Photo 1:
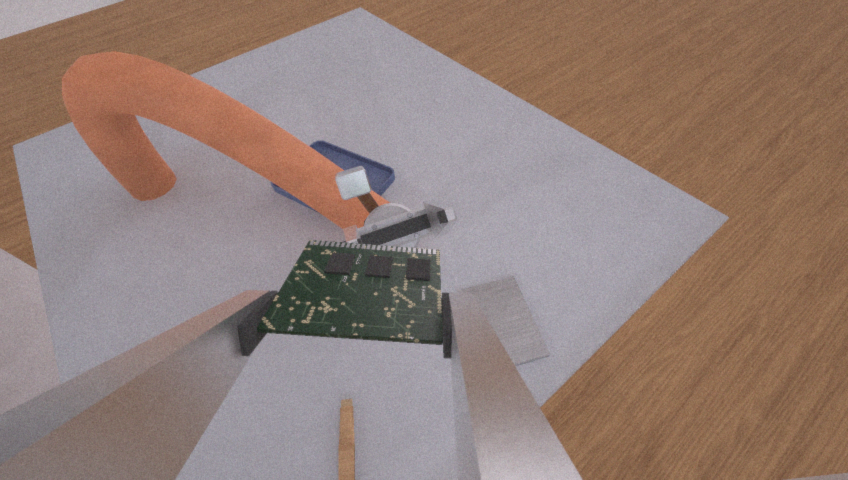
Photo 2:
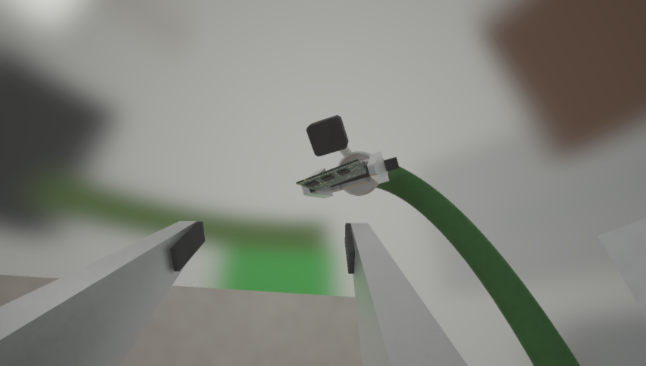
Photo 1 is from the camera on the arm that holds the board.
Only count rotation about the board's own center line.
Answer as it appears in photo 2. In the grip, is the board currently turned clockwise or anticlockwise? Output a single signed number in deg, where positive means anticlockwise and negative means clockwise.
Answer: +4
